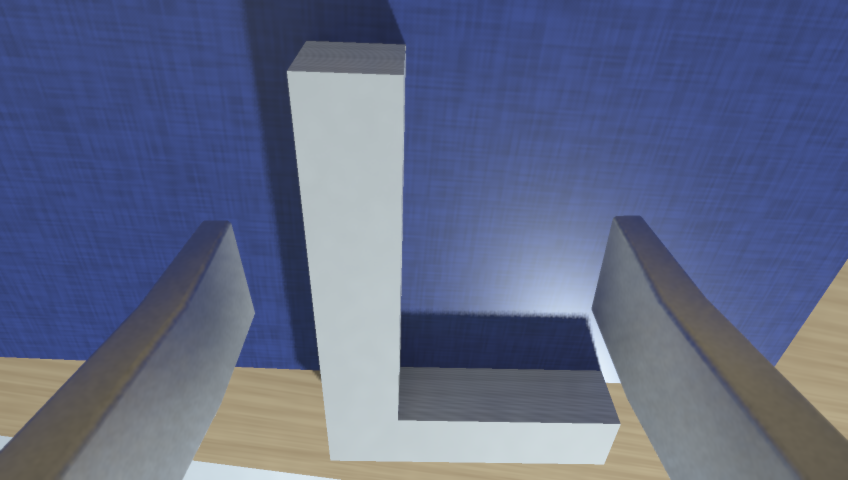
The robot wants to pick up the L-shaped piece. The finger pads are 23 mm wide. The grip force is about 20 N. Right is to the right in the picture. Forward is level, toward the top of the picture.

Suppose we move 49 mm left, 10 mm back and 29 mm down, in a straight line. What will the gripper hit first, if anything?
Nothing

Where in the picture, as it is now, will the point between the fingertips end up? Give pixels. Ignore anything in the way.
(220, 227)

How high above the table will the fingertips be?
44 mm

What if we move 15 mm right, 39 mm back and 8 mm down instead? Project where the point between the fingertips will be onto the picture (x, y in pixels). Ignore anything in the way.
(486, 375)

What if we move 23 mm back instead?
(422, 355)

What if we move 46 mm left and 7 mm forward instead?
(164, 238)

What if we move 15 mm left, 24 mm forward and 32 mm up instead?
(289, 278)

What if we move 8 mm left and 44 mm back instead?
(387, 414)

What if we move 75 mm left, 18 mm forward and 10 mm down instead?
(7, 159)

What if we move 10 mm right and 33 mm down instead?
(462, 183)
